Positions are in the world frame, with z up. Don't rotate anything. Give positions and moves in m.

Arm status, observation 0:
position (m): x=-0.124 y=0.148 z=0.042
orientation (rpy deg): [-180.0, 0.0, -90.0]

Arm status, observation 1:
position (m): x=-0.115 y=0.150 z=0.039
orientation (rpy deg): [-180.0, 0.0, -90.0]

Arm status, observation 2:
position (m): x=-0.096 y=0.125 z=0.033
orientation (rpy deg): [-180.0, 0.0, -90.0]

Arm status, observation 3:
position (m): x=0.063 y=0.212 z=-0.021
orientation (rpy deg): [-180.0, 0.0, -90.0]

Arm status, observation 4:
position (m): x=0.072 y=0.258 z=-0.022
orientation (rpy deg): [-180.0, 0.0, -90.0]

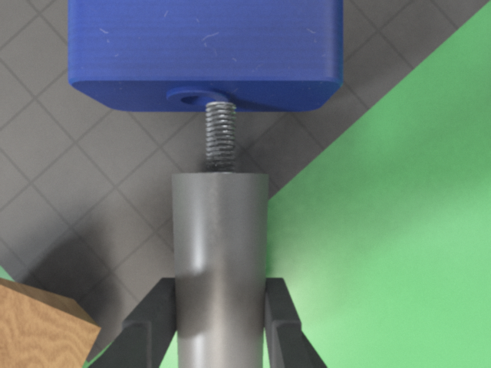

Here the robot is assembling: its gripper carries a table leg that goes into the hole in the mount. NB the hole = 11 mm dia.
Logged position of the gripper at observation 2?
x=-0.096 y=0.125 z=0.033
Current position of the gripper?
x=0.072 y=0.258 z=-0.022
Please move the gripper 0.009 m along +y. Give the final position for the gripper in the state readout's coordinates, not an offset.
x=0.072 y=0.267 z=-0.022
